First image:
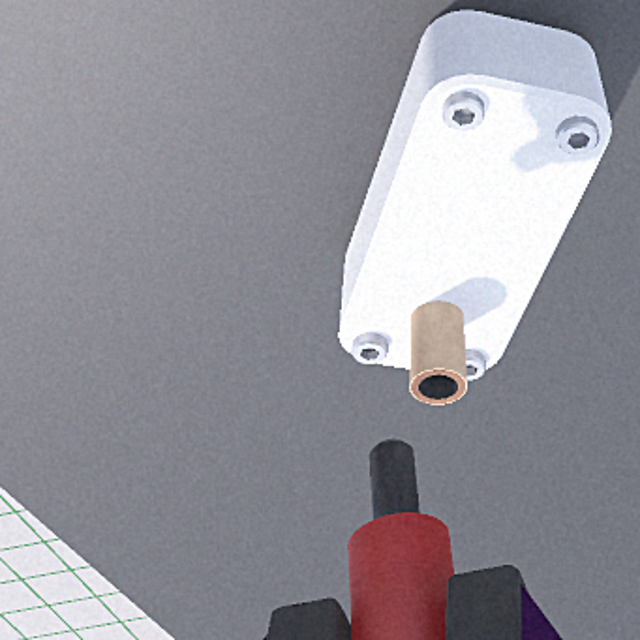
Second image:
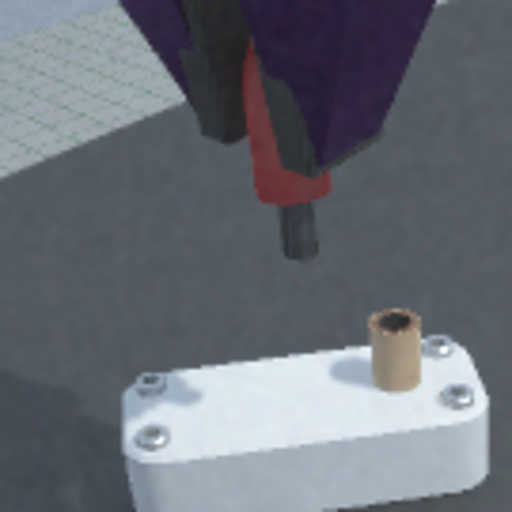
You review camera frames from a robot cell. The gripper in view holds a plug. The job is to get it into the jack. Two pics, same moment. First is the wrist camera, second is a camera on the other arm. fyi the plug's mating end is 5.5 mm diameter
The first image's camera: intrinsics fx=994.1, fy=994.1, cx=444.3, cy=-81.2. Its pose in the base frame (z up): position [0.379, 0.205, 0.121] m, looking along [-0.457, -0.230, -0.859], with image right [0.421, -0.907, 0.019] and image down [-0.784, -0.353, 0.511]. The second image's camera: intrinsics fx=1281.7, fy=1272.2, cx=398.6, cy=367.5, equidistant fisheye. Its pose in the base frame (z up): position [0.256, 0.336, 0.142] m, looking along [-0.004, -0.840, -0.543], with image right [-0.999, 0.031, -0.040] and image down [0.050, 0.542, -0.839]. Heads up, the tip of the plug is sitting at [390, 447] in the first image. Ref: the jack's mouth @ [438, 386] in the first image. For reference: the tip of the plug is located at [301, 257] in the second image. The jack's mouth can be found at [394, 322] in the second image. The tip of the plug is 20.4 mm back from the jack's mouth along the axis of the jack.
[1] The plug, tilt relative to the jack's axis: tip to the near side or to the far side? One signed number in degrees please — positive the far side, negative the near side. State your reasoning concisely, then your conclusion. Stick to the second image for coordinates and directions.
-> If it were straight, the plug would be seen about 62° from end-on
It's seen about 68° from end-on
Its rear end leans 68 - 62 = 6° to the far side, so its tip points to the near side
So: -6
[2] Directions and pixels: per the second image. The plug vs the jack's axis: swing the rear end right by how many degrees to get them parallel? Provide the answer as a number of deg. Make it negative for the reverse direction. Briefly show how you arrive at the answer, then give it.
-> Tip at [301, 257]
10 mm back along its center line: [294, 197]
If it were straight, that would be at [296, 200]
The difference has a component of 2.2 px left
At about 6.56 px/mm, that's 2.2 / 6.56 = 0.3 mm
Its rear end leans asin(0.3 / 10) = 2° that way, so its tip points right
So: +2
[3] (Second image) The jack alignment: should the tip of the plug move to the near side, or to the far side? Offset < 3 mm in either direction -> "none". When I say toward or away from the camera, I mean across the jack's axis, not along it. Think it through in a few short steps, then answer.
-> The second image: tip at [301, 257], jack at [394, 322]
The first image: tip at [390, 447], jack at [438, 386]
Let g be the gap along the axis, d the offset away from the second image's camera, and s the offset to the right in the second image
s ≈ -14.4 mm
In the second image it looks 10.8 mm out along the axis: 0.86 g + 0.51 d + 0.02 s = 10.8
In the first image it looks -6.0 mm across the axis (right is positive): 0.92 d - 0.39 s = -6.0
Solving: g = 20.4 mm, d = -12.6 mm
So: Far side
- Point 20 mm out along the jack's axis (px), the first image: [440, 524]
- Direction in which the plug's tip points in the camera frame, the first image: [-0.13, -0.51, 0.85]
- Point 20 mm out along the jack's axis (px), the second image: [389, 218]
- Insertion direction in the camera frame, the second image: [0.04, 0.84, 0.54]
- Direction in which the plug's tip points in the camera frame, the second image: [0.08, 0.89, 0.45]
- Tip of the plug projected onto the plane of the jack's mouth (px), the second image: [311, 367]
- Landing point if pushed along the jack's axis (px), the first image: [394, 307]
